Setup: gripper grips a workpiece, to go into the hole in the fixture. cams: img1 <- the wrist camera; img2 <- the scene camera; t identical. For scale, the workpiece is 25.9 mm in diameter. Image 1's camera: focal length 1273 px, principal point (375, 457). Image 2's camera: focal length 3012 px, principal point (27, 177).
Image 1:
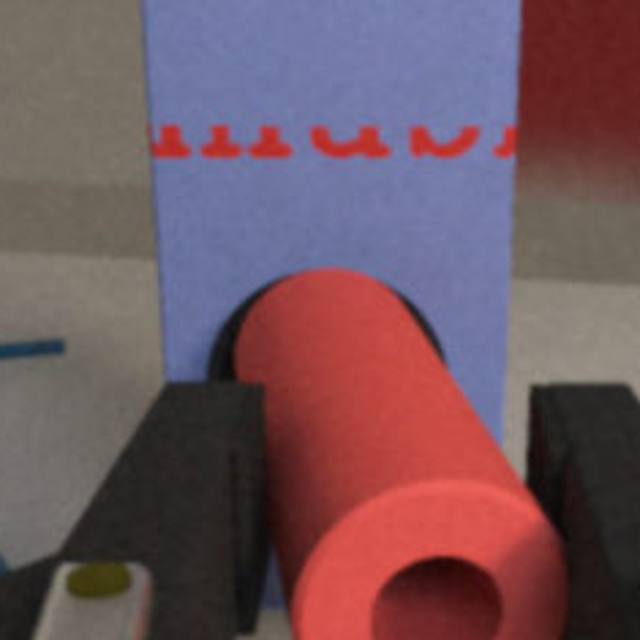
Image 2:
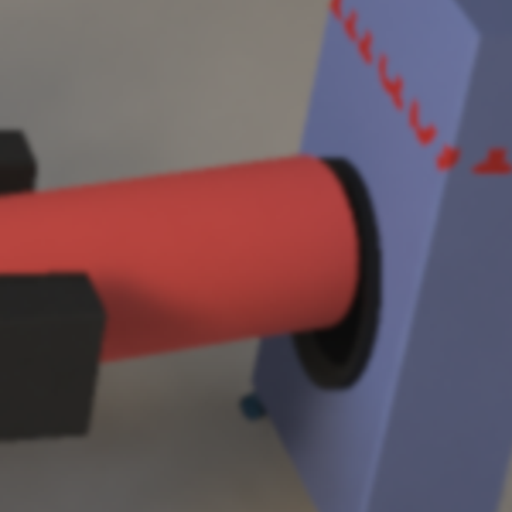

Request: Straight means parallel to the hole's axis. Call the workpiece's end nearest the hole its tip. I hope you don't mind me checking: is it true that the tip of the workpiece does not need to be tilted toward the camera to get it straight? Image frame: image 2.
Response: No
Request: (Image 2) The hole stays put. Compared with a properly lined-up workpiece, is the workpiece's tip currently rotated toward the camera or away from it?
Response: The tip is rotated 8° away from the camera.
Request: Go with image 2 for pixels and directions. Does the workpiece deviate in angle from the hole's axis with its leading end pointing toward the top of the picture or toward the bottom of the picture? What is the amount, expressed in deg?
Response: up, 7°
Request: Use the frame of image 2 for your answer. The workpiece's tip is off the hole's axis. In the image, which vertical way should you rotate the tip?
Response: Down
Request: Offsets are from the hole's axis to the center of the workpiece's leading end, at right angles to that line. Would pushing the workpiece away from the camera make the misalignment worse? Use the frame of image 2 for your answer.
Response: No
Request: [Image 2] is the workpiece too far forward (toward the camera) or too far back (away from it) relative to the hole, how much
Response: too far forward, 4 mm
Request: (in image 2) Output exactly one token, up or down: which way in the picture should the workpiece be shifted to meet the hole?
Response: down
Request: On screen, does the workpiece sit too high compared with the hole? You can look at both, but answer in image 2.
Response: Yes
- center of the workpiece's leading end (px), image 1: (327, 358)
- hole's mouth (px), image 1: (327, 393)
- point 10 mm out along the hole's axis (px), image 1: (323, 416)
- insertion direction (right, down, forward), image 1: [0.01, -0.37, 0.93]
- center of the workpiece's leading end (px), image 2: (312, 240)
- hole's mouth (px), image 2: (324, 273)
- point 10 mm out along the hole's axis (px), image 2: (262, 274)
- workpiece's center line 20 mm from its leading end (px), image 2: (194, 258)
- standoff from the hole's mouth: 3 mm
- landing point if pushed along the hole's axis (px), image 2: (333, 240)
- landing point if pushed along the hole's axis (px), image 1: (328, 351)
